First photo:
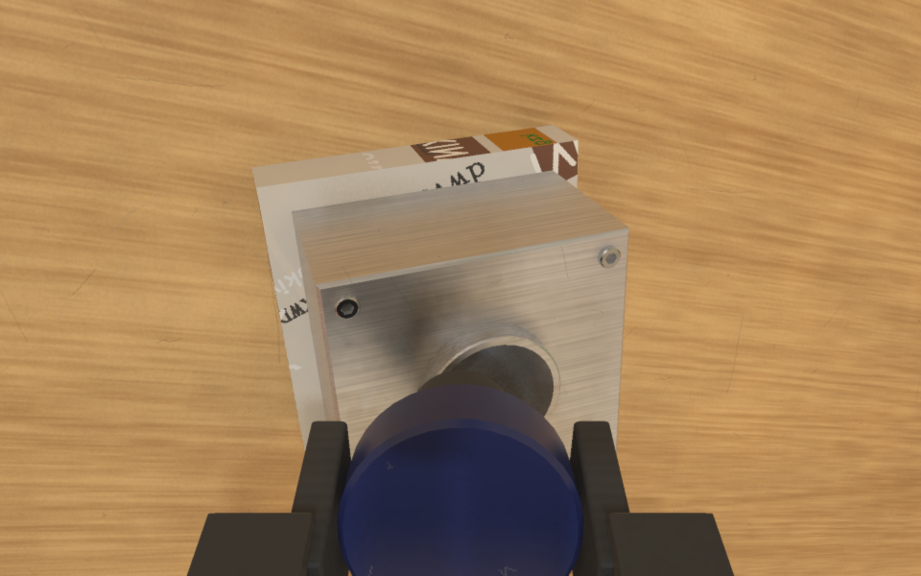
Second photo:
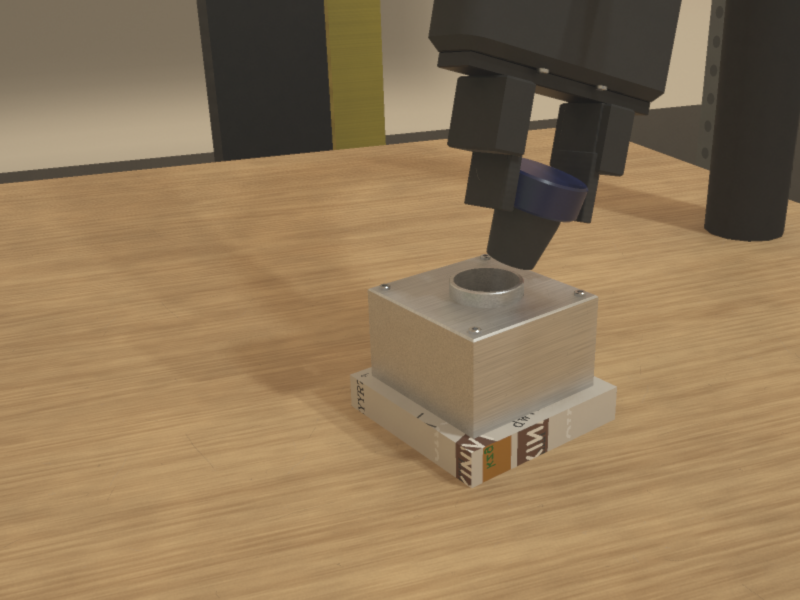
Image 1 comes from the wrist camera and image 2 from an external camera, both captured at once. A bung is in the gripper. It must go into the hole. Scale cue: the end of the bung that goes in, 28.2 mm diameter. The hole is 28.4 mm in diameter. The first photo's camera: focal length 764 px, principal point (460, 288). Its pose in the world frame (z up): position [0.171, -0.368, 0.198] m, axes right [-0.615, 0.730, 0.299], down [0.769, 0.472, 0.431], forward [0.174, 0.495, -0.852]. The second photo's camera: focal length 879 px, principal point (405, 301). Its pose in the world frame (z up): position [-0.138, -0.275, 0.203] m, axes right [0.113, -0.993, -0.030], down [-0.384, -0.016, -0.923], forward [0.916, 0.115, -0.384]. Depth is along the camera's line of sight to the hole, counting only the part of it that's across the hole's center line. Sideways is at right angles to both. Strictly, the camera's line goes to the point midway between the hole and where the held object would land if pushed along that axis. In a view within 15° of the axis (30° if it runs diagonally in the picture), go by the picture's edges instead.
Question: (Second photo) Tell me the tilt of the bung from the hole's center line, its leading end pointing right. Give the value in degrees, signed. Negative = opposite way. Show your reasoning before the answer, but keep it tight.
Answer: Leading end at (510, 259)
30 mm back along its center line: (535, 194)
If it were straight, that would be at (511, 191)
The difference has a component of 24.2 px right
At about 2.42 px/mm, that's 24.2 / 2.42 = 10.0 mm
Its back end leans asin(10.0 / 30) = 19° that way, so its leading end points left
Answer: -19
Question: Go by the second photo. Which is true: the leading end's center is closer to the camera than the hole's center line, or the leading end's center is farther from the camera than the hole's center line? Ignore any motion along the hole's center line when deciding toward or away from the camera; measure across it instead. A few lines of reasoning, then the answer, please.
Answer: The second photo: leading end at (510, 259), hole at (486, 279)
The first photo: leading end at (460, 417), hole at (495, 400)
Let g be the gap along the axis, d the offset away from the second photo's camera, and s the offset to the right in the second photo
s ≈ 10.0 mm
In the second photo it looks 8.7 mm out along the axis: 0.93 g + 0.36 d - 0.01 s = 8.7
In the first photo it looks -8.1 mm across the axis (right is positive): -0.91 d - 0.41 s = -8.1
Solving: g = 7.8 mm, d = 4.4 mm
Answer: Farther
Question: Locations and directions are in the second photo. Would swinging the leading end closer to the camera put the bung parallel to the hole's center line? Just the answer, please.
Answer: No
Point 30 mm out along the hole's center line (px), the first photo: (548, 488)
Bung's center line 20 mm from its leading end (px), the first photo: (460, 467)
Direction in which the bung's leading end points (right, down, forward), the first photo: [0.00, -0.30, 0.96]
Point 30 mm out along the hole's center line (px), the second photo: (486, 212)
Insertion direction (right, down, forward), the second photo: [0.03, 0.92, 0.38]
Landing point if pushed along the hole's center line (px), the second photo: (509, 275)
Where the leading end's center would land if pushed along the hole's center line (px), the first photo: (449, 397)
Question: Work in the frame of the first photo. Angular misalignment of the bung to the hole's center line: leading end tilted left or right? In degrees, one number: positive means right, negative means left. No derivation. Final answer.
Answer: 12
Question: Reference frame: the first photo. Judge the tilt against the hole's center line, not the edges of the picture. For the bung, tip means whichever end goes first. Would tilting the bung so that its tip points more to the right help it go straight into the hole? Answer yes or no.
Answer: no
